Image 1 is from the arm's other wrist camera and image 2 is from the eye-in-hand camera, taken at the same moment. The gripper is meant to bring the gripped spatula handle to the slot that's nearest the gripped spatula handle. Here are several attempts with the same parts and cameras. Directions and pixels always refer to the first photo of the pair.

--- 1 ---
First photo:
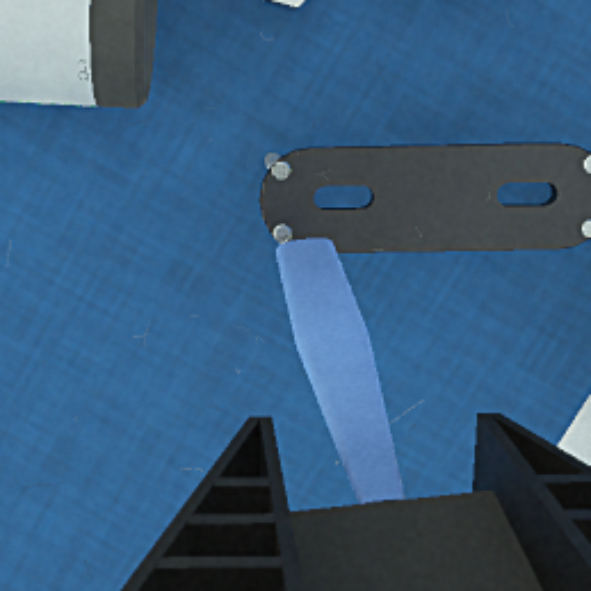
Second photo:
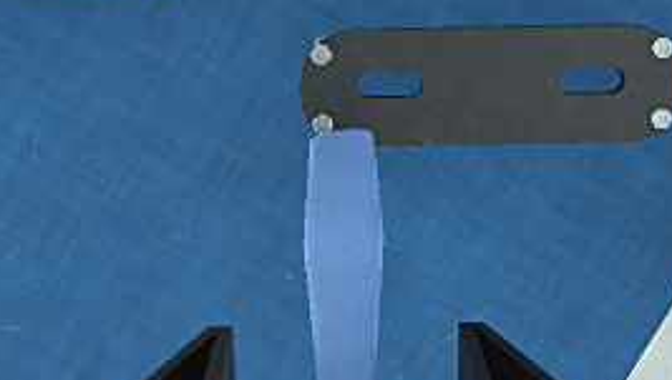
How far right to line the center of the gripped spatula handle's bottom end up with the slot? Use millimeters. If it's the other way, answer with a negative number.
11
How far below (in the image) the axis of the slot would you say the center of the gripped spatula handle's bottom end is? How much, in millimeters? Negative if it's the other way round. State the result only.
11
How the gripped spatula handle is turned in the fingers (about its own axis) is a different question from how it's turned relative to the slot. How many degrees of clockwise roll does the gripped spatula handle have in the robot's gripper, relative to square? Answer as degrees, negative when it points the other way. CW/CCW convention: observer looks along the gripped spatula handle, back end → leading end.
-6
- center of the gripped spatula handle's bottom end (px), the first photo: (303, 244)
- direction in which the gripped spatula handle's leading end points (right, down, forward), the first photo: [0.02, -0.29, 0.96]

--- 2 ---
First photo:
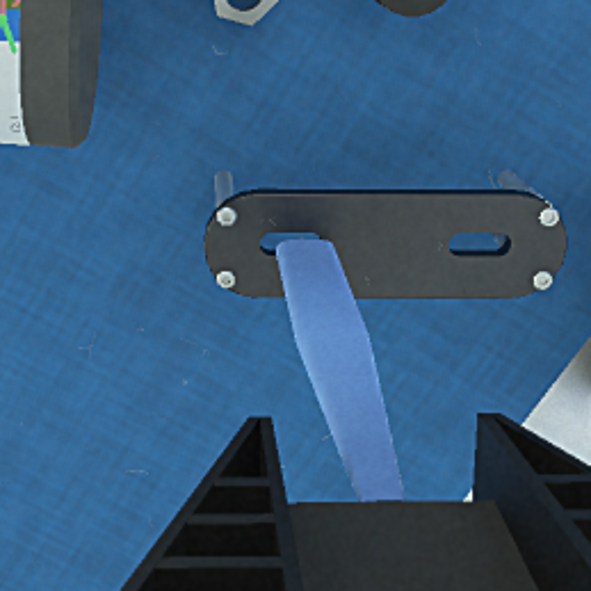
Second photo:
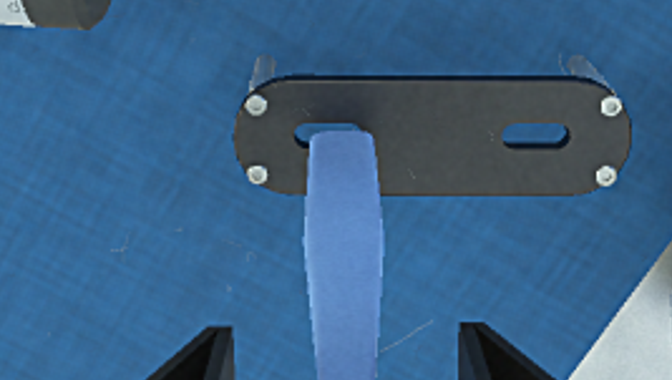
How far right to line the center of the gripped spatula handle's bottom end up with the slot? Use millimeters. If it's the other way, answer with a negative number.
-3
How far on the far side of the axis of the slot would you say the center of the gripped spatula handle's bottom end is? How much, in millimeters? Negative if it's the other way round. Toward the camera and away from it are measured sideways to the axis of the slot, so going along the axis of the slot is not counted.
1
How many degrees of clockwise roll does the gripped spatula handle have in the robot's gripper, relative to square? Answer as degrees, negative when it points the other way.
0
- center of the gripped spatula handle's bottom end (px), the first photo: (303, 244)
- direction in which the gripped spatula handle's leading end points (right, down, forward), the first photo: [0.02, -0.29, 0.96]

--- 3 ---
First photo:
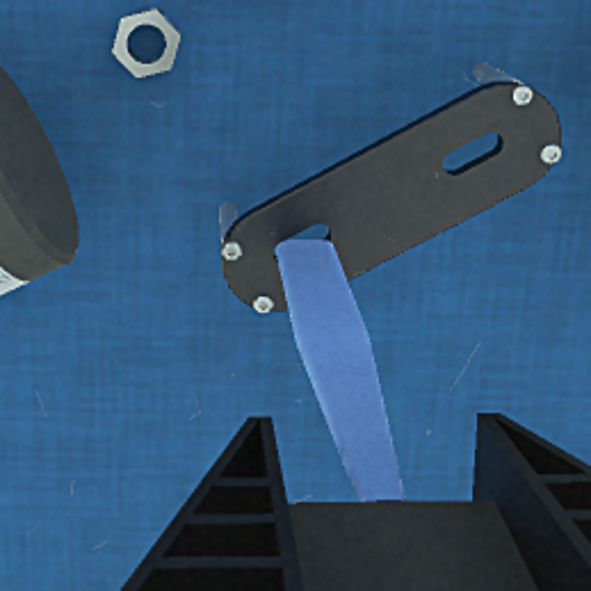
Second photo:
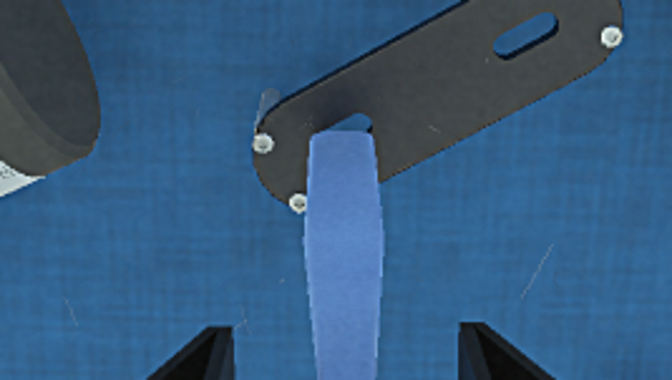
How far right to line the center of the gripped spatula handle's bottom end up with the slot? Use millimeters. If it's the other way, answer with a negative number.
0
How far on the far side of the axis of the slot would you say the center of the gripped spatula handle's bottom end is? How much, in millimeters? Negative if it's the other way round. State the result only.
0
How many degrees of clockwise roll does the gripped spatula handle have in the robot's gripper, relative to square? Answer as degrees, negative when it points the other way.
0
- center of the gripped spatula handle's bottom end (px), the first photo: (303, 244)
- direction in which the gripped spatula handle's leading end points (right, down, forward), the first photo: [0.02, -0.29, 0.96]
